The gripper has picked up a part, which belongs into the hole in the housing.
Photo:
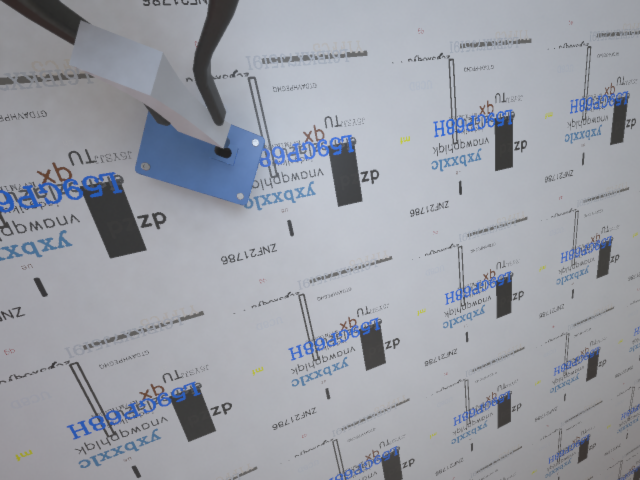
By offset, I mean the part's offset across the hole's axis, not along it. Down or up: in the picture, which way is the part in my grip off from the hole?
up
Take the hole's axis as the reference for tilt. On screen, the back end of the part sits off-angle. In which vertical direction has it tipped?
Up
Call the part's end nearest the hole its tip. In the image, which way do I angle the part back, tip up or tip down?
Tip up
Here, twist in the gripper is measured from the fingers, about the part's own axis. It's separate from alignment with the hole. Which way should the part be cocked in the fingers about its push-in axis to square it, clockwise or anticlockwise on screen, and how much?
anticlockwise, 20°
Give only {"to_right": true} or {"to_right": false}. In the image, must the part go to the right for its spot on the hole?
{"to_right": false}
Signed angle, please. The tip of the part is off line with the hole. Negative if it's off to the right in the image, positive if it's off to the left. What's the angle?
-15°
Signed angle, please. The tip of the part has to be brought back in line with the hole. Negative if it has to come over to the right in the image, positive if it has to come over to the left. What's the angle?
15°
